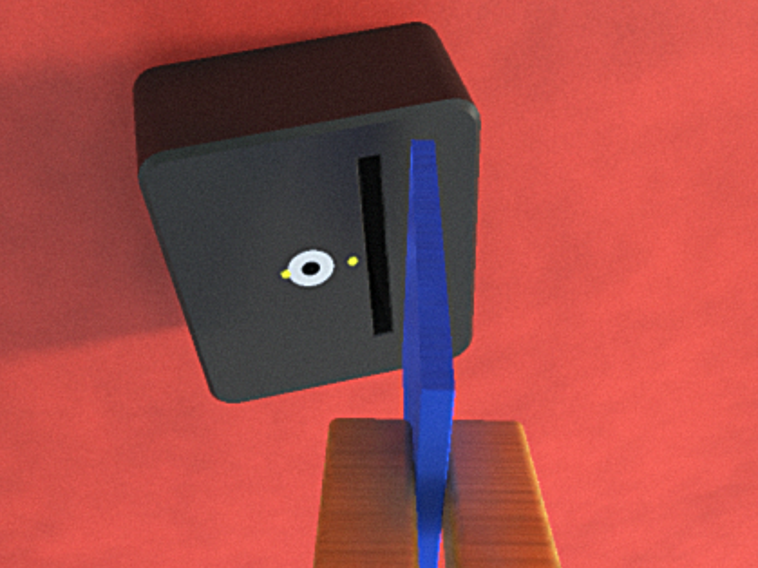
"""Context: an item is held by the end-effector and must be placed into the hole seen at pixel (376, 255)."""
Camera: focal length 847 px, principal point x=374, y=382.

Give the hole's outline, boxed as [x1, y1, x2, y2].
[357, 155, 392, 336]
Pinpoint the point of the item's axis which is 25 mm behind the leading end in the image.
x=420, y=336
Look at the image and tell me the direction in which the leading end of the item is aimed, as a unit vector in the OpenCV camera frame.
[0.01, -0.67, 0.74]
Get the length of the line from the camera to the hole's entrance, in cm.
18.8 cm
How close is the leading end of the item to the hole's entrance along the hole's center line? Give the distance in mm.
14 mm
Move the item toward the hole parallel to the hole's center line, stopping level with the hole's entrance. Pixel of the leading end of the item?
x=400, y=214
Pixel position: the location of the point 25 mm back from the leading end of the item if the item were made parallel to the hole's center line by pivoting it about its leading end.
x=450, y=348
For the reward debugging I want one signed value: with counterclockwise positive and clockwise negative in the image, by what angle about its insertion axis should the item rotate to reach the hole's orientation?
5°
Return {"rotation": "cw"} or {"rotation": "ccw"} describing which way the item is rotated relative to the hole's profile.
{"rotation": "cw"}
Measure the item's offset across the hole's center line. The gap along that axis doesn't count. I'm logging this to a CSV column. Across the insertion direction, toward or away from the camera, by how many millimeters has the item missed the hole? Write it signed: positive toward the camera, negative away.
9
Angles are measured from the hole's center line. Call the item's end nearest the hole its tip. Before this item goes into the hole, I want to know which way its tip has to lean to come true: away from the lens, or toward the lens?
Toward the lens
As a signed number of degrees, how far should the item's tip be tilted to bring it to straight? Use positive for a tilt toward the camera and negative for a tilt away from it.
+11°
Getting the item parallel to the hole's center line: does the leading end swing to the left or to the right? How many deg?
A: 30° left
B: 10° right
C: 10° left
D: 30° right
C
